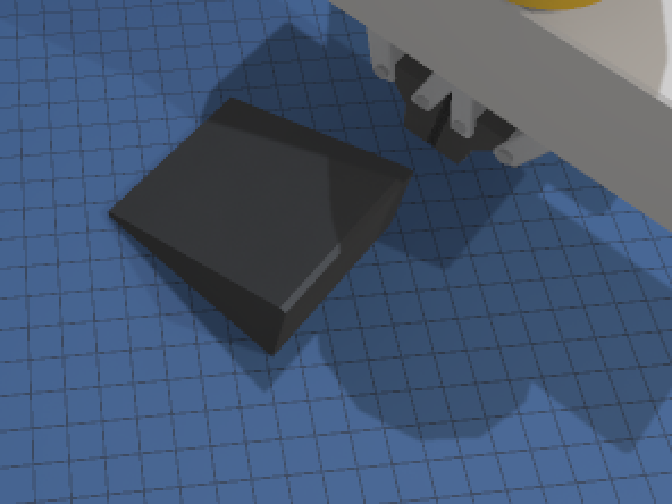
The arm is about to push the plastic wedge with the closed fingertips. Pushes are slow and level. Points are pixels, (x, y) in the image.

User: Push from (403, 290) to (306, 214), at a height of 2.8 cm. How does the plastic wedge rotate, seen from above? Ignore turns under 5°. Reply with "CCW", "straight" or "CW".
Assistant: straight
